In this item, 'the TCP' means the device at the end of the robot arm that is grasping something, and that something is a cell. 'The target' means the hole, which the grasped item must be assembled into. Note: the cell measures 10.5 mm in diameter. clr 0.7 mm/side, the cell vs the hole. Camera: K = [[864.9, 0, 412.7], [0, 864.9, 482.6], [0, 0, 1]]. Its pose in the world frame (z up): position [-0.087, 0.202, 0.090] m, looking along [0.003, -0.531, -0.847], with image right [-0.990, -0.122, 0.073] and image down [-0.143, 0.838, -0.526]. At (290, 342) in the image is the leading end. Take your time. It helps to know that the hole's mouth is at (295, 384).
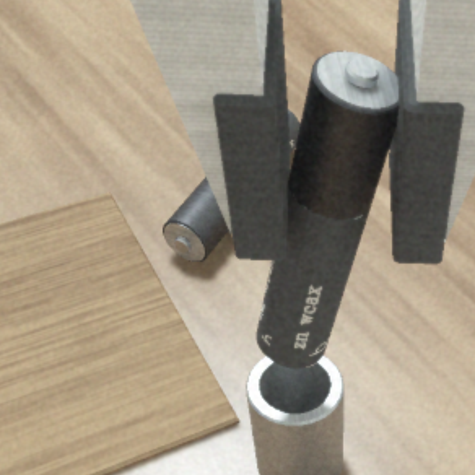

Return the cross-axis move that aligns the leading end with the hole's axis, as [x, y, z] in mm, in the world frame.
[0.1, -1.3, 0.0]

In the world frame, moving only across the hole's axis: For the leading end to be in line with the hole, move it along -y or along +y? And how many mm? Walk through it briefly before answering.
Move right ≈ 0.2 mm, along [-0.97, -0.25, 0.00]
Move to the far side ≈ 1.3 mm, along [0.25, -0.97, 0.00]
y: 0.2 × -0.25 + 1.3 × -0.97 = -1.3 mm
Answer: 1.3 mm -y

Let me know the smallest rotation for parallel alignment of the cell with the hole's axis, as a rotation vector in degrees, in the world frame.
[-2, 12, 0]

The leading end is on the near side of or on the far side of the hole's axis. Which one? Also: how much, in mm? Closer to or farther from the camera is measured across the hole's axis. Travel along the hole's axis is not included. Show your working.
Leading end at (290, 342), hole at (295, 384)
Gap along the axis ≈ 11.8 mm
Pushed straight in, it lands at (294, 391)
Its miss has a component of 6.5 px to the near side
Scale that way ≈ 4.91 px/mm
Offset = 6.5 / 4.91 = 1.3 mm
Answer: 1.3 mm to the near side

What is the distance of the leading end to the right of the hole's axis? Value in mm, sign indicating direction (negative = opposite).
-0.2

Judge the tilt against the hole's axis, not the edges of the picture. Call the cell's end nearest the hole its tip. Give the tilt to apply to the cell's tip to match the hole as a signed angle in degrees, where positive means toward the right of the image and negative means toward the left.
+12°

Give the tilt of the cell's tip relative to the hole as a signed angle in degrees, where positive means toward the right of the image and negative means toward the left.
-12°

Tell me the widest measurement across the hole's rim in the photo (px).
73

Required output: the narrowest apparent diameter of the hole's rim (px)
57

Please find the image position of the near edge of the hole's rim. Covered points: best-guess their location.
(297, 413)

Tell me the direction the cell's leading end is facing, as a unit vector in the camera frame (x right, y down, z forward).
[-0.28, 0.52, 0.81]
